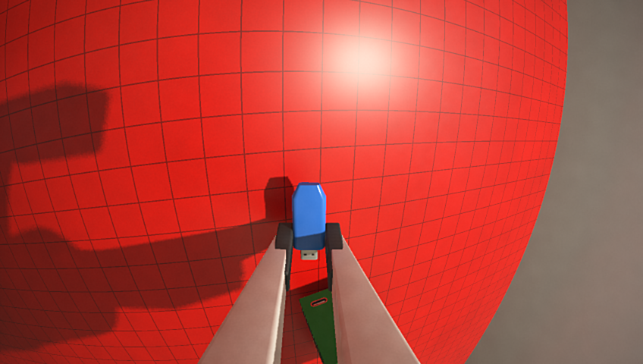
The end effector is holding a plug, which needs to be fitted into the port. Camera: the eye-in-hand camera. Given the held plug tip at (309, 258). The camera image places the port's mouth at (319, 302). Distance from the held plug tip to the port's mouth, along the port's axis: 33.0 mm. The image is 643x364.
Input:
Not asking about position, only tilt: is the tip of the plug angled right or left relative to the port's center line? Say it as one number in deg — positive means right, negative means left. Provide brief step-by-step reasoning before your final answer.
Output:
Tip at (309, 258)
30 mm back along its center line: (308, 202)
If it were straight, that would be at (294, 206)
The difference has a component of 14.6 px right
At about 2.33 px/mm, that's 14.6 / 2.33 = 6.3 mm
Its tail end leans asin(6.3 / 30) = 12° that way, so its tip points left
So: -12
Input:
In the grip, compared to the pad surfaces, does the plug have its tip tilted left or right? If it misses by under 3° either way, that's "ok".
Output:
ok
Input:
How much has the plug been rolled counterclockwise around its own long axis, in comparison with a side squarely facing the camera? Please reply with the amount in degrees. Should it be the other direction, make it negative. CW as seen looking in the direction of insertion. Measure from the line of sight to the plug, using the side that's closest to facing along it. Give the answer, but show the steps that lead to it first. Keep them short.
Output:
Across its tip, its midline runs from (300, 258) to (317, 258)
Square to the camera, that would run from (300, 258) to (317, 258)
So it's rolled about 0°
So: 0
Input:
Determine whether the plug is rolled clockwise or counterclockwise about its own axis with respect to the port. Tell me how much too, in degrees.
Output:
17° clockwise
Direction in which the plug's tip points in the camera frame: [-0.02, 0.93, 0.36]
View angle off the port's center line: 41°
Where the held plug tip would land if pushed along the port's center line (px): (321, 301)
